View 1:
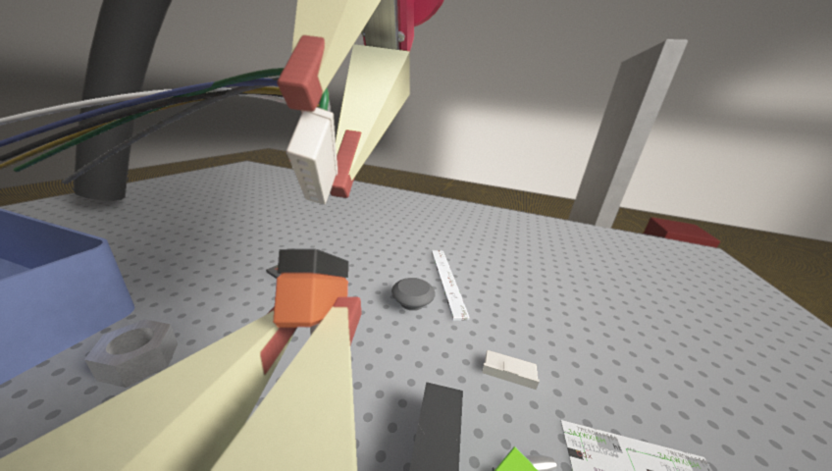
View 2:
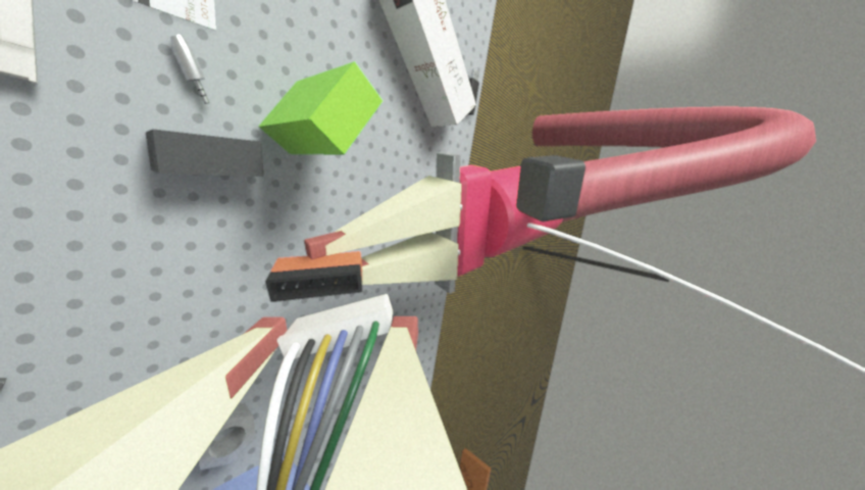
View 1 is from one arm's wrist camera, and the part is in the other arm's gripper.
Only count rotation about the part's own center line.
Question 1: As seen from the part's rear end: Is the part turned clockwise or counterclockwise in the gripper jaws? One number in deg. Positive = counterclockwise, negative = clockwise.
13
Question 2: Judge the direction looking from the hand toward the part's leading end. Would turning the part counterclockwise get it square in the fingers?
no
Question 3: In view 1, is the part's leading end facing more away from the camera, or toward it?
toward
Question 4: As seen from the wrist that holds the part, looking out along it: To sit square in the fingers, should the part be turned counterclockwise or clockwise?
clockwise
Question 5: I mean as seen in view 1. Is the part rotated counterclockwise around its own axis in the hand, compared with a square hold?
no
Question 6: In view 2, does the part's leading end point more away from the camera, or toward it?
away
